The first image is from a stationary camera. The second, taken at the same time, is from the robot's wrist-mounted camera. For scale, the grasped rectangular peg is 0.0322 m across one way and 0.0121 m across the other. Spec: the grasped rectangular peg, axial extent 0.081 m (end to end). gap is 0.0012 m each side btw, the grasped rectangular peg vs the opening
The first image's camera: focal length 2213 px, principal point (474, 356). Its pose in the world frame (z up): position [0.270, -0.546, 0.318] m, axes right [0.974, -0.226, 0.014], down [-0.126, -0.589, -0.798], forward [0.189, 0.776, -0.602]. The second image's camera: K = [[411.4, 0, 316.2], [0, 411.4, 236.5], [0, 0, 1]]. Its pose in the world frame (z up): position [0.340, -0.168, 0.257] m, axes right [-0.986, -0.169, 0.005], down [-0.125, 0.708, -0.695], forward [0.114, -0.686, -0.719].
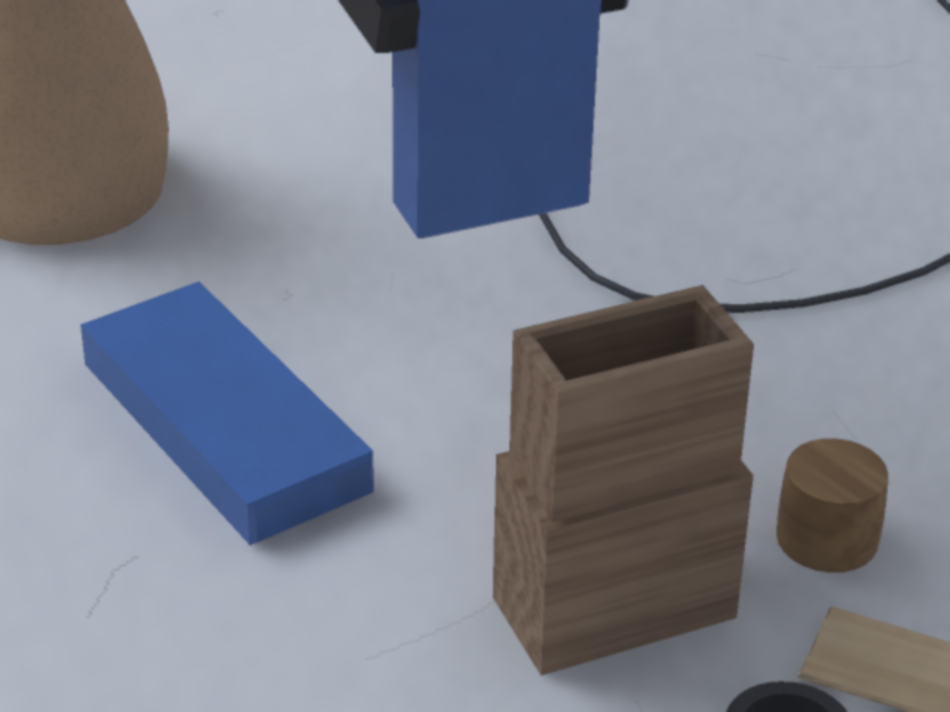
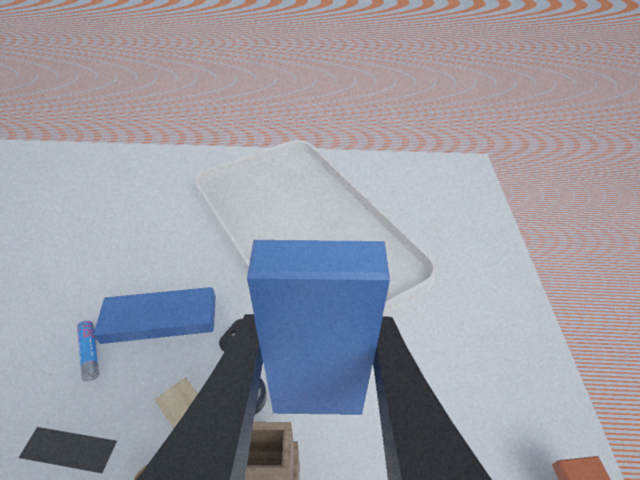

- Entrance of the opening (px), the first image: (633, 335)
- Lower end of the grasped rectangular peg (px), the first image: (491, 208)
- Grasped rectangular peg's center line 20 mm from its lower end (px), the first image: (493, 109)
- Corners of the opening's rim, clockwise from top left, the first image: (535, 334), (696, 295), (730, 336), (567, 377)
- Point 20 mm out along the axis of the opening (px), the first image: (639, 249)
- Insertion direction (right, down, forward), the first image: [-0.01, 0.80, 0.60]
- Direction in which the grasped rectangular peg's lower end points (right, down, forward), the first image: [-0.02, 0.80, 0.60]
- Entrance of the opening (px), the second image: (243, 446)
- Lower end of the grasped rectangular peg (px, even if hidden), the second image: (317, 399)
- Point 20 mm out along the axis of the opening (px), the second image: (236, 429)
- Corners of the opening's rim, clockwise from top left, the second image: (206, 428), (283, 429), (281, 464), (199, 464)
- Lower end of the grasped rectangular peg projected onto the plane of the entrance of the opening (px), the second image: (317, 436)
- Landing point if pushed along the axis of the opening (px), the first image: (487, 386)
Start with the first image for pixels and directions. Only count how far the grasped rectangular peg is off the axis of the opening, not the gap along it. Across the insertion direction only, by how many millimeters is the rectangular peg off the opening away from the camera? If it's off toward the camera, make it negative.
-18 mm
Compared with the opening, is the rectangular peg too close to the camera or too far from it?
Too close
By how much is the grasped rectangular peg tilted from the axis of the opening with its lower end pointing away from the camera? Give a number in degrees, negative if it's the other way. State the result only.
0
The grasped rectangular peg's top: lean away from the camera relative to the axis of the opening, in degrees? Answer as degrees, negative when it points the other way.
0
